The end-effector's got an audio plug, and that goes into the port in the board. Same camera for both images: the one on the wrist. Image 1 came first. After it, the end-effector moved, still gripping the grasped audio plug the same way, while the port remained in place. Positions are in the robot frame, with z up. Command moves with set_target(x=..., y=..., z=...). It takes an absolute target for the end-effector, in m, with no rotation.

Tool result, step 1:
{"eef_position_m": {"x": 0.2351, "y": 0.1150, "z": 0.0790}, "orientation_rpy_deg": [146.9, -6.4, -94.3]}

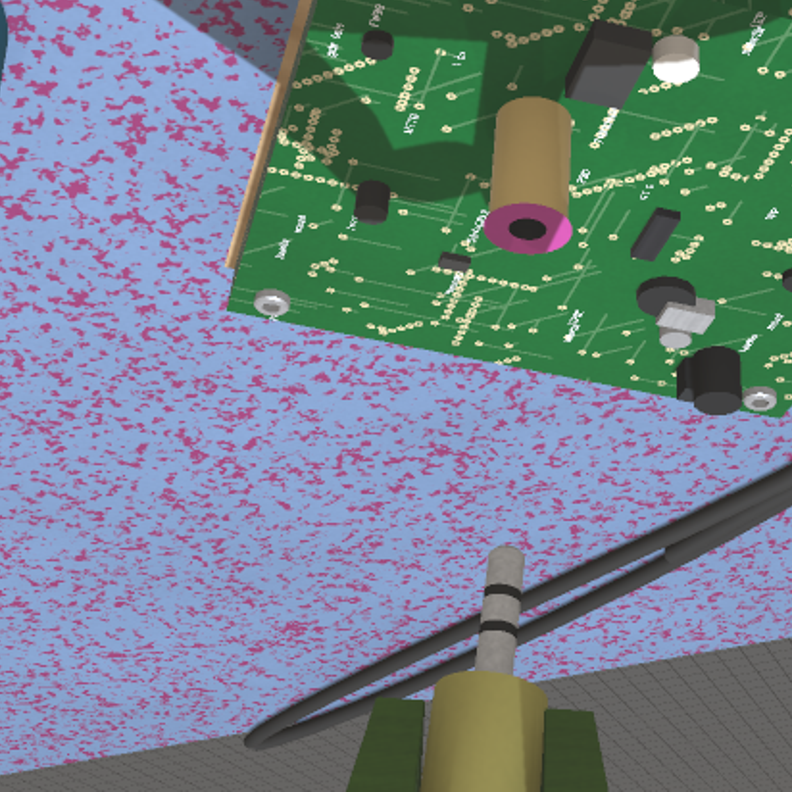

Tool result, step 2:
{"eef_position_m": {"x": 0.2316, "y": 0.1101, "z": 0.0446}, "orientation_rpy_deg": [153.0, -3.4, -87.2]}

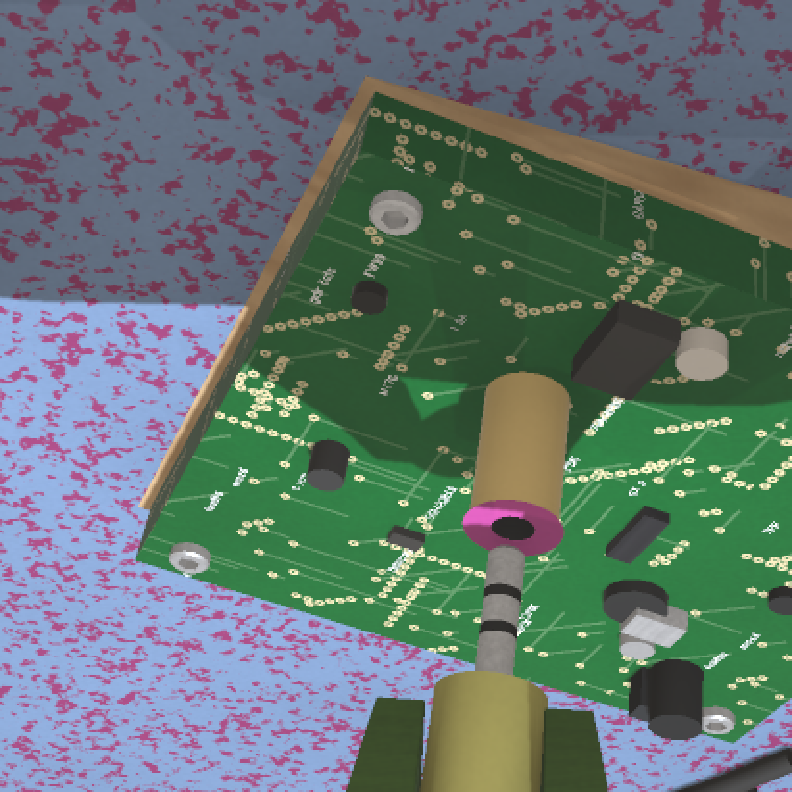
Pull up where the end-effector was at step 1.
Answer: {"x": 0.2351, "y": 0.1150, "z": 0.0790}
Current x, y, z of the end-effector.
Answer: {"x": 0.2316, "y": 0.1101, "z": 0.0446}
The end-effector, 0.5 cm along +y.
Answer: set_target(x=0.2316, y=0.1151, z=0.0446)
